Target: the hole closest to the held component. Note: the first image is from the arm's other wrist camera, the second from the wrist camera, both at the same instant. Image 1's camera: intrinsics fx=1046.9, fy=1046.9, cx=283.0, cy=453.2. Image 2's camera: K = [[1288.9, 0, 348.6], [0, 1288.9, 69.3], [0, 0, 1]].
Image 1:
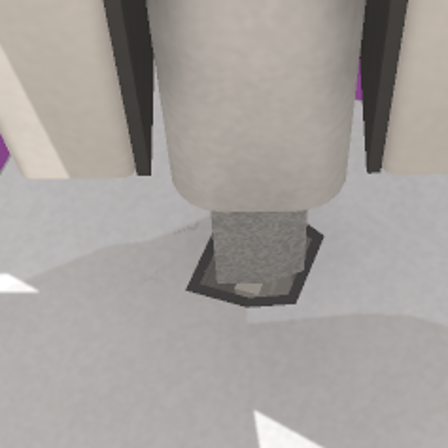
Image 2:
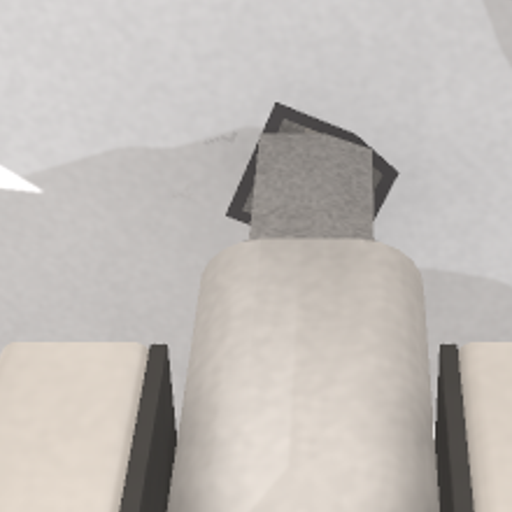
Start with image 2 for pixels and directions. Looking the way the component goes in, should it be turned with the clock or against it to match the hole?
With it

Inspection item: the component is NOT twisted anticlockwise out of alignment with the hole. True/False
False

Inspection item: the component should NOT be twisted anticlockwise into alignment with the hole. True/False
True

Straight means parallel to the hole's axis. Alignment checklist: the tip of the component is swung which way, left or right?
left

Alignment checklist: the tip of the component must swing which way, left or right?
right

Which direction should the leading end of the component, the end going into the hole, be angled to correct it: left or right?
right

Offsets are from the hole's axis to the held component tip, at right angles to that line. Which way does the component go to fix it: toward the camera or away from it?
Away from the camera, 0.8 mm.
